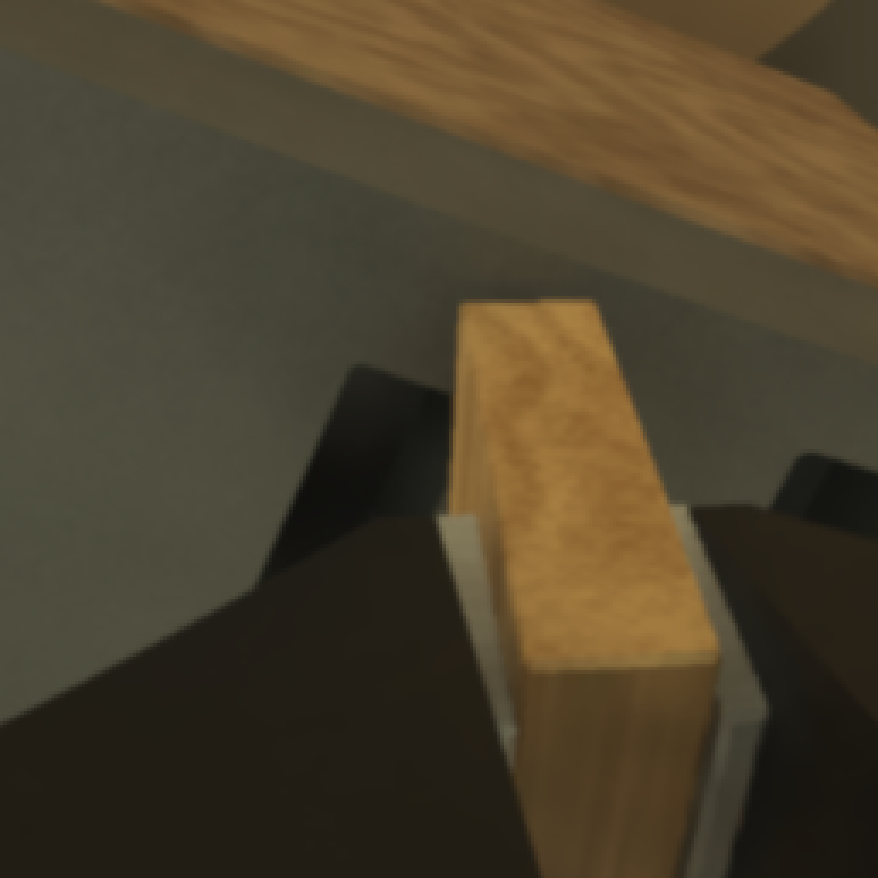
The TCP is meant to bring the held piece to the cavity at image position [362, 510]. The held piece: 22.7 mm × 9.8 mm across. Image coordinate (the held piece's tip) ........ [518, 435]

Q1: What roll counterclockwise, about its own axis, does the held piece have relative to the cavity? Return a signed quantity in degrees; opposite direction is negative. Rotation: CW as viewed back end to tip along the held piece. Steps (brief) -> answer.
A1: Across its tip, its midline runs from [458, 436] to [577, 434]
Matched to the cavity, that would run from [463, 418] to [572, 452]
So it's rolled about 20° counterclockwise
Final answer: +20
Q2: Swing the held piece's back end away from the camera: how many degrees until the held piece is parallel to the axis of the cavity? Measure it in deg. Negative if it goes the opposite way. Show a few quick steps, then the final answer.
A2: Tip at [518, 435]
30 mm back along its center line: [574, 702]
If it were straight, that would be at [563, 679]
The difference has a component of 25.0 px away from the camera
At about 13.56 px/mm, that's 25.0 / 13.56 = 1.8 mm
Its back end leans asin(1.8 / 30) = 3° that way, so its tip points towards the camera
Final answer: -3
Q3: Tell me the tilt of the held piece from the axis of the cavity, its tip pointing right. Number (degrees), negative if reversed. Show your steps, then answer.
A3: Tip at [518, 435]
30 mm back along its center line: [574, 702]
If it were straight, that would be at [563, 679]
The difference has a component of 10.8 px right
At about 17.82 px/mm, that's 10.8 / 17.82 = 0.6 mm
Its back end leans asin(0.6 / 30) = 1° that way, so its tip points left
Final answer: -1
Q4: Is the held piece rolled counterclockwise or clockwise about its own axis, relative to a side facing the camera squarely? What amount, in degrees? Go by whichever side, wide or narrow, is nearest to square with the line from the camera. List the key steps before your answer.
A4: Across its tip, its midline runs from [458, 436] to [577, 434]
Square to the camera, that would run from [459, 448] to [576, 422]
So it's rolled about 14° clockwise
Final answer: 14° clockwise
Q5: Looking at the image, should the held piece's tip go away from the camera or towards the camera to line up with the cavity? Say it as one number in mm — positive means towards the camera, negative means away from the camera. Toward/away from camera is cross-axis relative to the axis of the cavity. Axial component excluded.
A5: -5.8
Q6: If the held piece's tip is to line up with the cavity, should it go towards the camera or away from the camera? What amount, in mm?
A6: 5.8 mm away
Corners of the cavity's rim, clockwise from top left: [353, 360], [485, 405], [369, 643], [246, 603]
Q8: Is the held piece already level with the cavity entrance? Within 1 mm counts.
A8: Yes
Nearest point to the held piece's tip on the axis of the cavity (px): [361, 516]
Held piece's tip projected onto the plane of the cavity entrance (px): [517, 430]
